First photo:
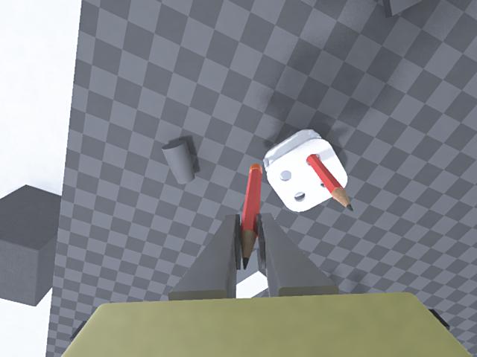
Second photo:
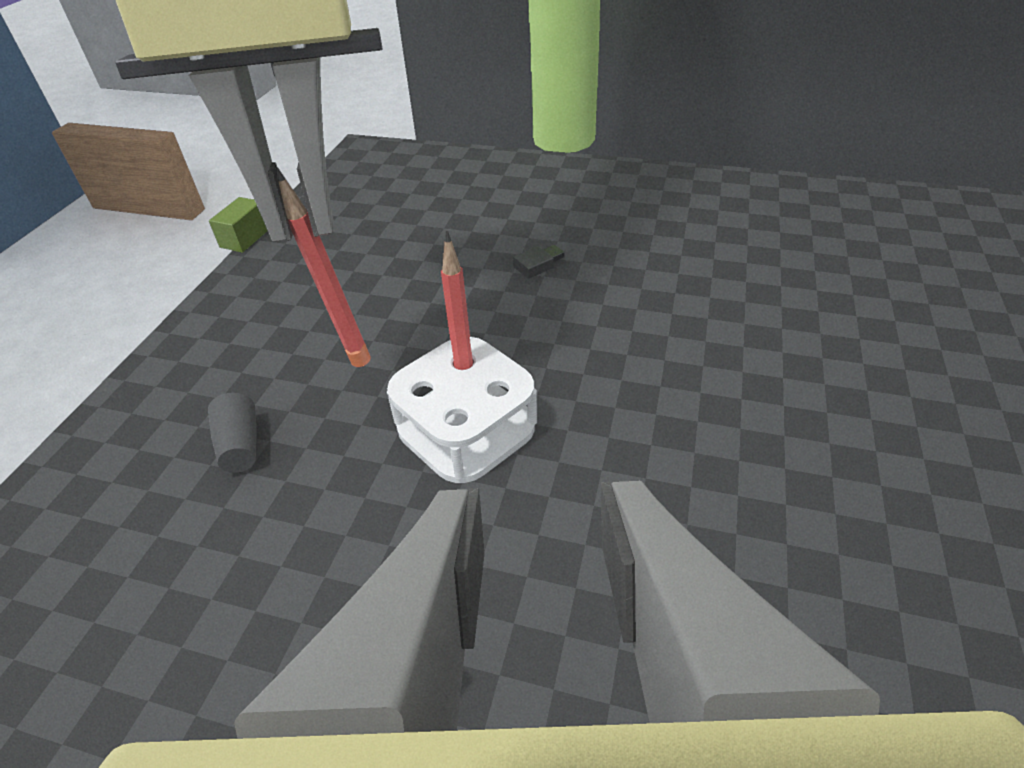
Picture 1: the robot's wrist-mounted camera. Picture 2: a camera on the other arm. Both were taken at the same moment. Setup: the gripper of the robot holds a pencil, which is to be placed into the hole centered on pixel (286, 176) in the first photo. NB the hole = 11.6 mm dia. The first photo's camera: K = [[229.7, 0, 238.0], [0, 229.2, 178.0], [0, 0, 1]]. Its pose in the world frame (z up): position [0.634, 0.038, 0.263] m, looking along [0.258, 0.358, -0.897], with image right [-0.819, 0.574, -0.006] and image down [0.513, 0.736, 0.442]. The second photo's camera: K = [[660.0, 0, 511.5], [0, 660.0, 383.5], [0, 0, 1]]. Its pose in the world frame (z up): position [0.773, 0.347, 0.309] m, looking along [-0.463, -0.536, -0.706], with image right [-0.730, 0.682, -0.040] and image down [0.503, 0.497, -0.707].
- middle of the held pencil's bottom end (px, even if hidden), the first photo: [256, 168]
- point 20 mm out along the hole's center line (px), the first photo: [290, 186]
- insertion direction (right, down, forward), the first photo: [0.01, -0.44, 0.90]
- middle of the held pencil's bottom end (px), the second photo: [361, 361]
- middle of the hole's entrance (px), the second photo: [422, 387]
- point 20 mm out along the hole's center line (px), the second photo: [416, 358]
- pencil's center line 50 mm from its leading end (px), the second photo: [327, 283]
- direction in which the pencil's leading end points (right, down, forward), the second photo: [0.15, 0.68, 0.72]
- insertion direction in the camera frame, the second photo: [0.04, 0.71, 0.71]
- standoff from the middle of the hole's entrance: 11.5 mm
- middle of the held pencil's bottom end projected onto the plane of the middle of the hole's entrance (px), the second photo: [365, 377]
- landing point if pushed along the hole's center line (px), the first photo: [255, 163]
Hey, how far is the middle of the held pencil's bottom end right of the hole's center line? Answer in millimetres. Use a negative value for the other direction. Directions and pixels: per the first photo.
-23.2
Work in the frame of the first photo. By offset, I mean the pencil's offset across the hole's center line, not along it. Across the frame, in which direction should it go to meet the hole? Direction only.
right
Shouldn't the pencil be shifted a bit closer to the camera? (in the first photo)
No
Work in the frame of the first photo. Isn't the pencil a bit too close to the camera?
Yes
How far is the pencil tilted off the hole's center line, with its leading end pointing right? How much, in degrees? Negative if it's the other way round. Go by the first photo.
6
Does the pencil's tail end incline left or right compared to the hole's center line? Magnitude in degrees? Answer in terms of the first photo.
left, 6°
